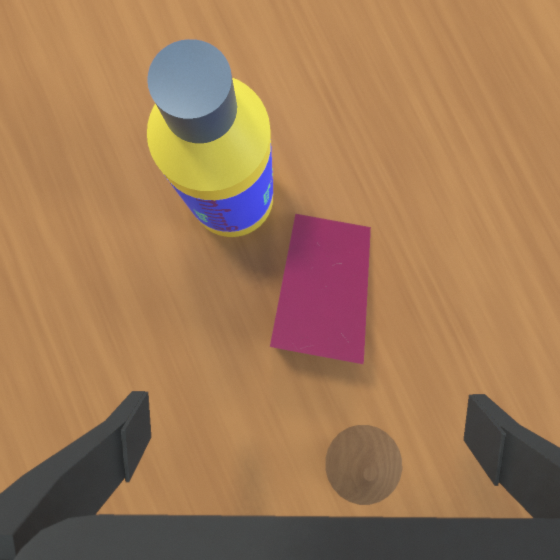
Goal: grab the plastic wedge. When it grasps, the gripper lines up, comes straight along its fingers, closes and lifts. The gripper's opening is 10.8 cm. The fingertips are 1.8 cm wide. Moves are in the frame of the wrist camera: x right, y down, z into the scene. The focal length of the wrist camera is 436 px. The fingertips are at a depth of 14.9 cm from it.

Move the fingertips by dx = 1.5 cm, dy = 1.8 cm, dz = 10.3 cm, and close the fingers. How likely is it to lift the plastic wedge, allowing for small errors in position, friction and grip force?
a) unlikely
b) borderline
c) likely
a

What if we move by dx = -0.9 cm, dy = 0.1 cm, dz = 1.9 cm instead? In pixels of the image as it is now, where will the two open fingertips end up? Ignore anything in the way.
[142, 400] and [421, 403]

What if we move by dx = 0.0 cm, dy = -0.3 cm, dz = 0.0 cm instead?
[150, 404] and [465, 407]

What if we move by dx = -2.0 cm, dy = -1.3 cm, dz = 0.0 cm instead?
[92, 377] and [407, 380]
